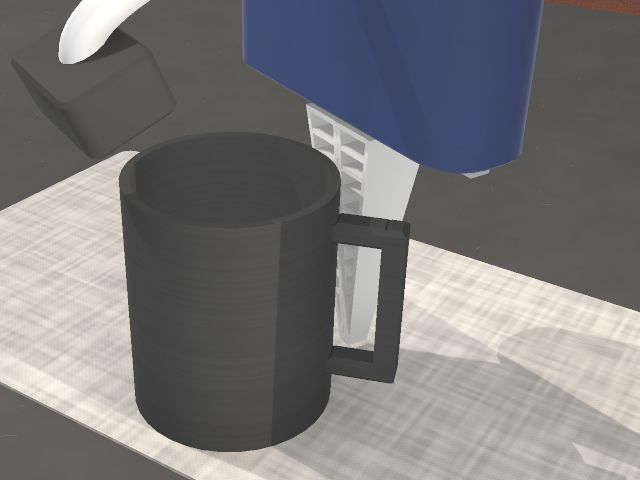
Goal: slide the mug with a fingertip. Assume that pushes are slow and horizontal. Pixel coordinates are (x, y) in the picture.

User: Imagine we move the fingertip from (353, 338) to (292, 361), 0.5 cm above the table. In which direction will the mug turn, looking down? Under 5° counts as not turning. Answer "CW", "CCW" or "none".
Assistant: none
